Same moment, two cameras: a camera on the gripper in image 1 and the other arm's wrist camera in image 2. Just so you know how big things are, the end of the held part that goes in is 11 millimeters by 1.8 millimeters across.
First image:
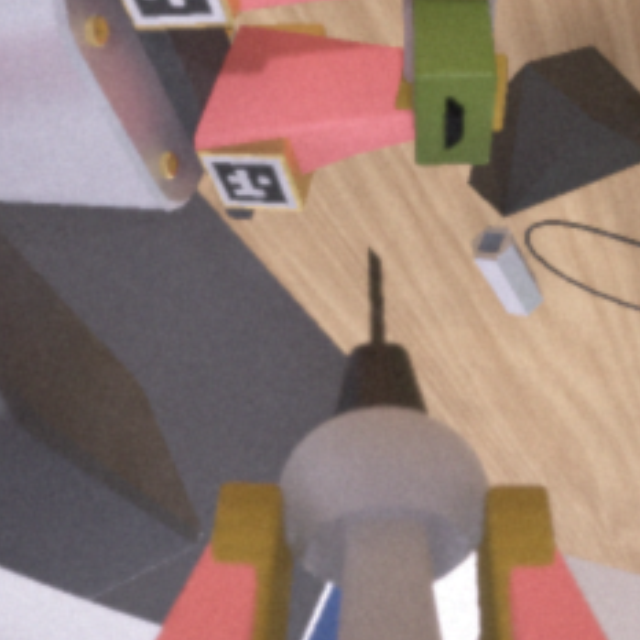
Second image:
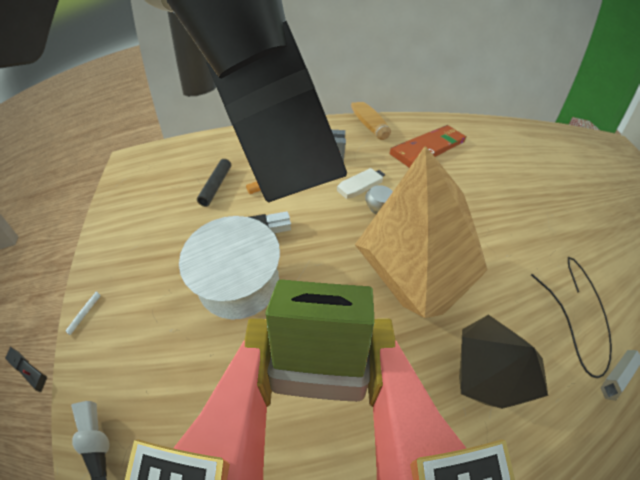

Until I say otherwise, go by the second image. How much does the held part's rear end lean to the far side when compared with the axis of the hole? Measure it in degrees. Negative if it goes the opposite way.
+6
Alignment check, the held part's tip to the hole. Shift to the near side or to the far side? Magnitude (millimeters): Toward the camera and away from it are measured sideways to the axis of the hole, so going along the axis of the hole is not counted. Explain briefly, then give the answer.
The second image: tip at (307, 188), hole at (322, 299)
The first image: tip at (375, 279), hole at (454, 124)
Let g be the gap along the axis, d the offset away from the second image's camera, and s the offset to the right in the second image
s ≈ -2.5 mm
In the second image it looks 13.4 mm out along the axis: 0.76 g + 0.65 d + 0.02 s = 13.4
In the first image it looks -11.1 mm across the axis (right is positive): 1.0 d + 0.04 s = -11.1
Solving: g = 27.1 mm, d = -11.0 mm
So: Far side, 11.0 mm
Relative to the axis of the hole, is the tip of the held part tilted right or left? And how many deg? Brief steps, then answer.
Tip at (307, 188)
20 mm back along its center line: (246, 40)
If it were straight, that would be at (308, 22)
The difference has a component of 65.0 px left
At about 8.71 px/mm, that's 65.0 / 8.71 = 7.5 mm
Its rear end leans asin(7.5 / 20) = 22° that way, so its tip points right
So: Right, 22 degrees
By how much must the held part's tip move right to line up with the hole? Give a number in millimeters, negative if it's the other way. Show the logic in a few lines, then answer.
Tip at (307, 188), hole at (322, 299)
Gap along the axis ≈ 26.9 mm
Pushed straight in, it lands at (308, 339)
Its miss has a component of 13.5 px left
Scale that way ≈ 5.38 px/mm
Offset = 13.5 / 5.38 = 2.5 mm
So: +2.5
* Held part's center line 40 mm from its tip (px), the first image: (385, 542)
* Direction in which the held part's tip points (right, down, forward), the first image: [-0.03, -0.62, 0.79]
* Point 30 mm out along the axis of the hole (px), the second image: (326, 146)
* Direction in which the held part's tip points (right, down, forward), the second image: [0.36, 0.86, 0.37]
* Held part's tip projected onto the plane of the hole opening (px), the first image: (377, 119)
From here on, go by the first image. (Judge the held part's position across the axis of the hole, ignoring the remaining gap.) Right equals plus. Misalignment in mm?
-11.2 mm
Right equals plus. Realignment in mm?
11.2 mm
